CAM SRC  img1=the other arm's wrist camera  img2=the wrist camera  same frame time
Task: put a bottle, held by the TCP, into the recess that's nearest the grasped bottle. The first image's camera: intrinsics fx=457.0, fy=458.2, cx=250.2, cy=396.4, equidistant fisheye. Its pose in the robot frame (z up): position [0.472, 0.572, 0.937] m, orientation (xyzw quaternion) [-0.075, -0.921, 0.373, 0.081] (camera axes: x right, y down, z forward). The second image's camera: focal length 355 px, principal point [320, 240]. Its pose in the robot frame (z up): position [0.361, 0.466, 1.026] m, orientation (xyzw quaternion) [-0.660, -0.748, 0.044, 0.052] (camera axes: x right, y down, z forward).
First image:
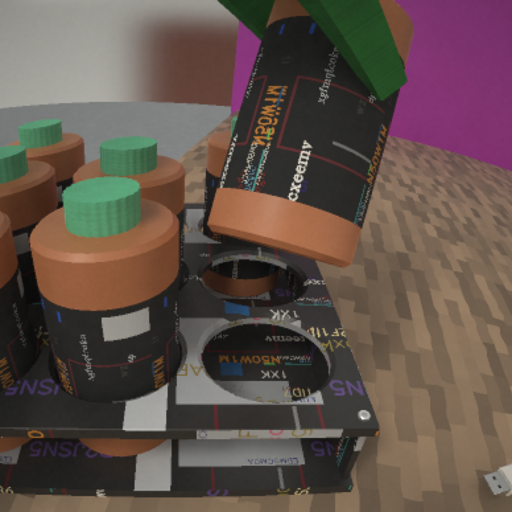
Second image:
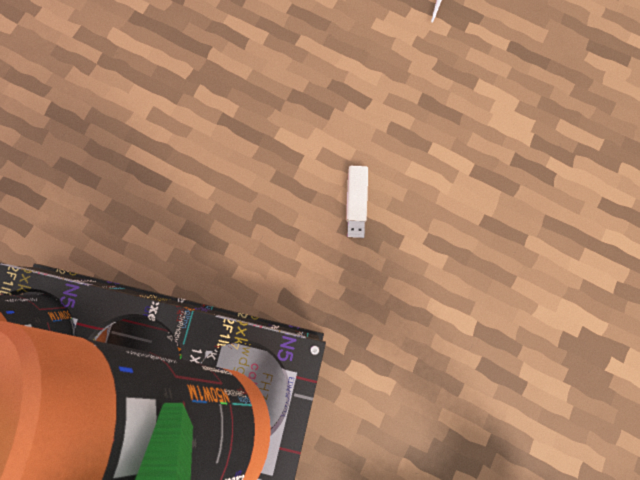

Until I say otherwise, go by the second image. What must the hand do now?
Tilt the bottle's tail end 21 degrees right and 18 degrees down in the image, pivoting on its leading end. Move the bottle 0.19 cm left and 0.27 cm up in the image. Then push it straight in.

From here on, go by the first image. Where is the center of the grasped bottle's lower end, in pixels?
[278, 248]

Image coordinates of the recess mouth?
[267, 352]

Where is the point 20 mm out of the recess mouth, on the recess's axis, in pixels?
[273, 313]

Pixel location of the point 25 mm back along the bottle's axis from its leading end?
[296, 181]

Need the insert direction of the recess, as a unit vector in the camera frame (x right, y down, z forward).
[-0.09, 0.70, 0.71]

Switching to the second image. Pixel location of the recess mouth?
[237, 393]

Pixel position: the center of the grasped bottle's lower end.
[217, 434]

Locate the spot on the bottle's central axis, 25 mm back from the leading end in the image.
[177, 437]

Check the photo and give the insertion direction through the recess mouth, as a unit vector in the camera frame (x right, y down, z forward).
[-0.02, 0.13, 0.99]

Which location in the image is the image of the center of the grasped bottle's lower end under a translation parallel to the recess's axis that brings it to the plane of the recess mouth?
[241, 398]

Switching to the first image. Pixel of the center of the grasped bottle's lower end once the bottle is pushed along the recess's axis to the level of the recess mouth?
[262, 356]

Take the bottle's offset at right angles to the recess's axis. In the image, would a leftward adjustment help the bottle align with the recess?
No
